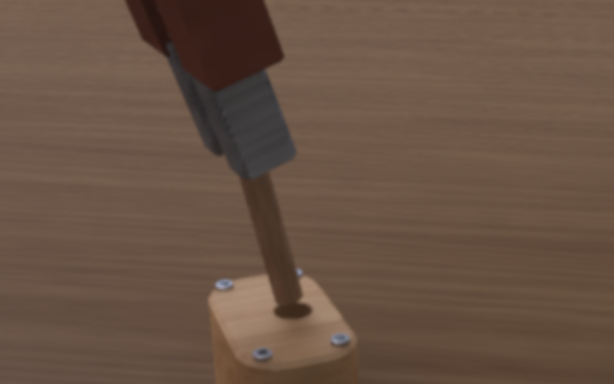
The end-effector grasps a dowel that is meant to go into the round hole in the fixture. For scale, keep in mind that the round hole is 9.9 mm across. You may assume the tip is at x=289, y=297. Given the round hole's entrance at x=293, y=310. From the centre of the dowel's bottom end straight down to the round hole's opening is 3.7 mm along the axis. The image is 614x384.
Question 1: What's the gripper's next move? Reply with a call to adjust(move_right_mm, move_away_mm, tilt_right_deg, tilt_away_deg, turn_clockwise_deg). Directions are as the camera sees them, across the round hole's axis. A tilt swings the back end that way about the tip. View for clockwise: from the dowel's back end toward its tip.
adjust(0.9, 0.3, 11, 1, 0)

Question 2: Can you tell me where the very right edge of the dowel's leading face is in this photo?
x=303, y=294

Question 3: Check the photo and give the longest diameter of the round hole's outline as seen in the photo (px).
38 px

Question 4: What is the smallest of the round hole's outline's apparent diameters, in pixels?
17 px

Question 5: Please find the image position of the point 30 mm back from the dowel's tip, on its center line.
x=259, y=192

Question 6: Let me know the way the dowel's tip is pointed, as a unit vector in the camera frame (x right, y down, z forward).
[0.19, 0.88, 0.45]

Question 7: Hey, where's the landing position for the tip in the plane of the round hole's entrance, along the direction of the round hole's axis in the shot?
x=289, y=310

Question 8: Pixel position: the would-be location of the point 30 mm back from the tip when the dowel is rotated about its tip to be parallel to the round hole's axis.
x=283, y=188
